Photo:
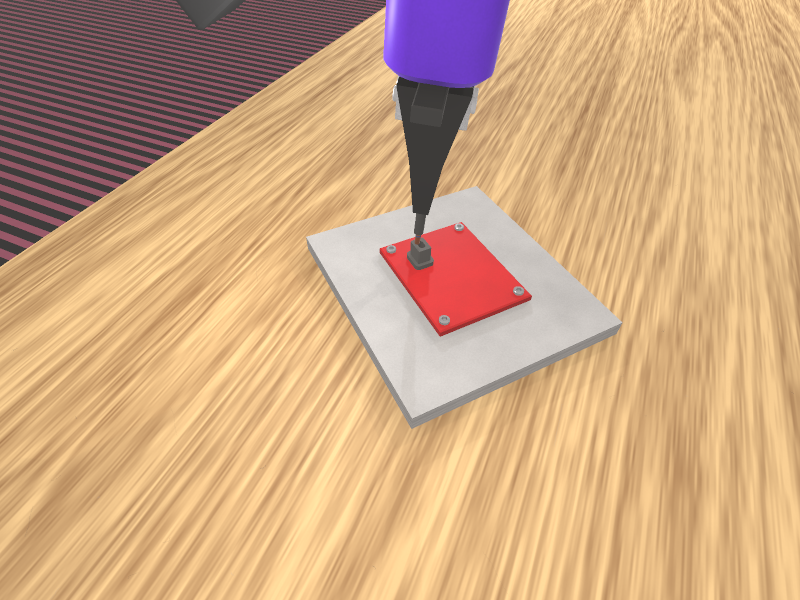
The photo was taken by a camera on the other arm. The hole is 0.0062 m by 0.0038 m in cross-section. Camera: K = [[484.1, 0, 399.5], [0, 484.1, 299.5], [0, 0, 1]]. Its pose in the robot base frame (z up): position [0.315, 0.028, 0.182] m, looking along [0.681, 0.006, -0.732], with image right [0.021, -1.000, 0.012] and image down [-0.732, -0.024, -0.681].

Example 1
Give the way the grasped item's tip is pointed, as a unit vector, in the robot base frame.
[0.05, 0.07, -1.00]
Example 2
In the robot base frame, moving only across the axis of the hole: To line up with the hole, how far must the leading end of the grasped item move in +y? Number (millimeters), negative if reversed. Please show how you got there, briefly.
Move right ≈ 2.1 mm, along [-0.04, -1.00, 0.00]
Move away from the camera ≈ 0.4 mm, along [1.00, -0.04, 0.00]
y: 2.1 × -1.0 + 0.4 × -0.04 = -2.1 mm
Answer: -2.1
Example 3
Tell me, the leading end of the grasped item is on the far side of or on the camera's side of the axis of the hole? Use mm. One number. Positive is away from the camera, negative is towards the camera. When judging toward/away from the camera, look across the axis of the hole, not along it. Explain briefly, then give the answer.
Tip at (417,241), hole at (420,244)
Gap along the axis ≈ 2.4 mm
Pushed straight in, it lands at (417,244)
Its miss has a component of 0.4 px towards the camera
Scale that way ≈ 1.14 px/mm
Offset = 0.4 / 1.14 = 0.4 mm
Answer: -0.4
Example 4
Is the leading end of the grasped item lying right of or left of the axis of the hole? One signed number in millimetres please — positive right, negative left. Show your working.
Tip at (417,241), hole at (420,244)
Gap along the axis ≈ 2.4 mm
Pushed straight in, it lands at (417,244)
Its miss has a component of 3.8 px left
Scale that way ≈ 1.75 px/mm
Offset = 3.8 / 1.75 = 2.2 mm
Answer: -2.2
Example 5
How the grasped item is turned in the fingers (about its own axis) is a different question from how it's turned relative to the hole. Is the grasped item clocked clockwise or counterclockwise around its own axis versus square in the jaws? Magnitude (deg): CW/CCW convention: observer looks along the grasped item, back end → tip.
Unclear from this view: somewhere between 33 deg clockwise and 5 deg counterclockwise. I'd look again from closer, or from another side.
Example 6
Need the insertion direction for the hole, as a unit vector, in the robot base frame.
[0.00, 0.00, -1.00]
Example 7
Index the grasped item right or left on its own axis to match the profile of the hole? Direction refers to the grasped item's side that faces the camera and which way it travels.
right
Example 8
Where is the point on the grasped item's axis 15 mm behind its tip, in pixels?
(420,221)
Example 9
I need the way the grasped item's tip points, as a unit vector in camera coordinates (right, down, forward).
[-0.08, 0.64, 0.76]
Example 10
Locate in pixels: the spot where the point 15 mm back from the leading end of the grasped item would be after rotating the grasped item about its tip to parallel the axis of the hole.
(418,220)
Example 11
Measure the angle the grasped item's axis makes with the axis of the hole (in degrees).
5 deg
